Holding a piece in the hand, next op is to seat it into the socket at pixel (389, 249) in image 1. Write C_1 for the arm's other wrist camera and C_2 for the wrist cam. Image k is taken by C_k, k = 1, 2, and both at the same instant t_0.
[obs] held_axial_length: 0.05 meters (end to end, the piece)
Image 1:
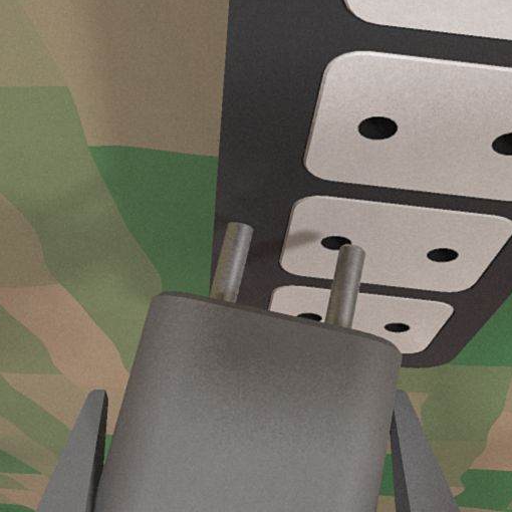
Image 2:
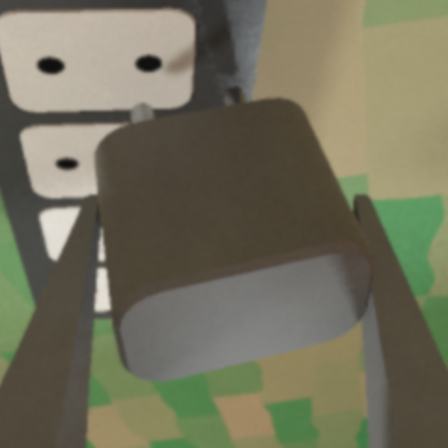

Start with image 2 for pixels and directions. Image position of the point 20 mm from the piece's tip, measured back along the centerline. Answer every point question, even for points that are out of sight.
(208, 172)

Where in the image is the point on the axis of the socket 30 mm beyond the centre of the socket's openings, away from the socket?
(93, 199)

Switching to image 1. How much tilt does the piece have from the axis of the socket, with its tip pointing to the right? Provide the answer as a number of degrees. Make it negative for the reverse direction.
9

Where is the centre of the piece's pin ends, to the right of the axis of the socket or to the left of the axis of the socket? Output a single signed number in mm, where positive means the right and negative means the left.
-15.8

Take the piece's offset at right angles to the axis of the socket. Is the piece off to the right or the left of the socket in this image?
The left

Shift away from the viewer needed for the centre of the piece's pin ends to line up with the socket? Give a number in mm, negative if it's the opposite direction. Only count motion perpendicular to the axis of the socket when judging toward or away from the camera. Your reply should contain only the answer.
10.3

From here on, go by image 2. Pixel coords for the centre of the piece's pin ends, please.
(187, 101)

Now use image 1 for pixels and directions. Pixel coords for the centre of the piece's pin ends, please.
(296, 236)

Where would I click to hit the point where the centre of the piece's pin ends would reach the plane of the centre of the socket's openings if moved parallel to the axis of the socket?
(298, 217)

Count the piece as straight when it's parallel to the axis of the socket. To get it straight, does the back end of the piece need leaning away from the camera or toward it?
Toward the camera

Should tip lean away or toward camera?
away

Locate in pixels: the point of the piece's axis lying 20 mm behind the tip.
(270, 353)

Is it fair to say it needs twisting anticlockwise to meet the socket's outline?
No

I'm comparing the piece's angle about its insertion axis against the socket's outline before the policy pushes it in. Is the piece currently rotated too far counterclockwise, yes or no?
Yes.

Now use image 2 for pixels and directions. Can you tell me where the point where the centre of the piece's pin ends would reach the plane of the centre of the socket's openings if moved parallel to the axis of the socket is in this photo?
(186, 87)

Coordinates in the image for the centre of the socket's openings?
(100, 64)

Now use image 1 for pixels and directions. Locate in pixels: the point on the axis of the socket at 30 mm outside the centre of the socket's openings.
(389, 416)
